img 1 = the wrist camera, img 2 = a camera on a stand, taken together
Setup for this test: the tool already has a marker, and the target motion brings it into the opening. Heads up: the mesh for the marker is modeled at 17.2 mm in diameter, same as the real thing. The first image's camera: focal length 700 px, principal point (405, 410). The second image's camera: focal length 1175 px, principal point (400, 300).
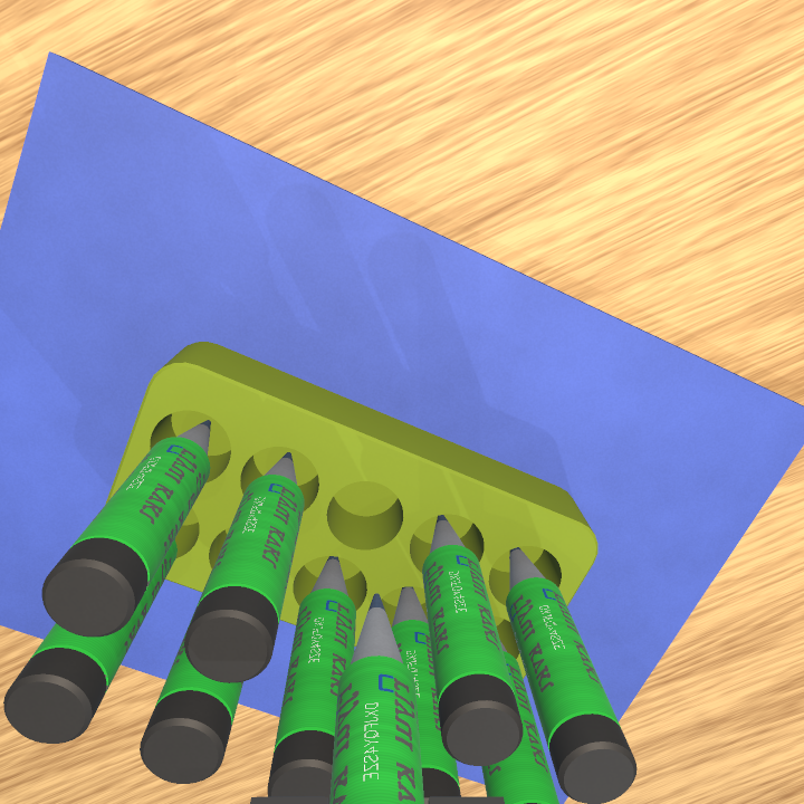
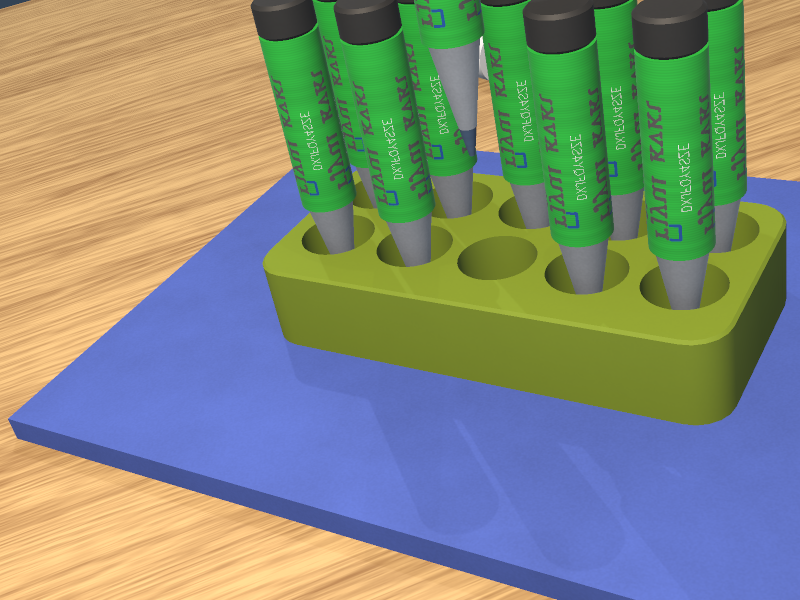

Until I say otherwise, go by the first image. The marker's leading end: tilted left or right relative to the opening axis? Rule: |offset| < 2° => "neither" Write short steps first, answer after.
Leading end at (376, 596)
50 mm back along its center line: (376, 735)
If it were straight, that would be at (376, 735)
The difference has a component of 0.0 px left
At about 4.9 px/mm, that's 0.0 / 4.9 = 0.0 mm
Its rear end leans asin(0.0 / 50) = 0° that way
Answer: neither
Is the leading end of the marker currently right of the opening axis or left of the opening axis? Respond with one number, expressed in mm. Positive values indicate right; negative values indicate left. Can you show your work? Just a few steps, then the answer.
Leading end at (376, 596), opening at (365, 516)
Gap along the axis ≈ 29.4 mm
Pushed straight in, it lands at (376, 542)
Its miss has a component of 11.7 px right
Scale that way ≈ 3.24 px/mm
Offset = 11.7 / 3.24 = 3.6 mm
Answer: 3.6
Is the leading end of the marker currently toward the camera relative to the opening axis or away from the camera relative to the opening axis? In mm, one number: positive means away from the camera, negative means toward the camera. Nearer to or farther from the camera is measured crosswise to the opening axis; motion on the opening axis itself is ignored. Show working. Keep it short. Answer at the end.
The first image: leading end at (376, 596), opening at (365, 516)
The second image: leading end at (472, 154), opening at (497, 257)
Let g be the gap along the axis, d the offset away from the first image's camera, and s the offset to the right in the first image
s ≈ 3.6 mm
In the first image it looks 21.4 mm out along the axis: 0.46 g + 0.89 d - 0.02 s = 21.4
In the second image it looks 29.9 mm out along the axis: 0.85 g + 0.53 d + 0.07 s = 29.9
Solving: g = 29.3 mm, d = 9.0 mm
Answer: 9.0
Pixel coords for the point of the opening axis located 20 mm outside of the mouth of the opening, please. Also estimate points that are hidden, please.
(364, 549)
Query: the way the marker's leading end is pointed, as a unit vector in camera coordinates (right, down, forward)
[-0.04, -0.32, 0.95]
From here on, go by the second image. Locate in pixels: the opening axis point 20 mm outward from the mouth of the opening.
(487, 198)
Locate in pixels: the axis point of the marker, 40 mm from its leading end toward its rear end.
(450, 21)
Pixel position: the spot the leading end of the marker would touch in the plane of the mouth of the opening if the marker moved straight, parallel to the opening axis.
(486, 242)
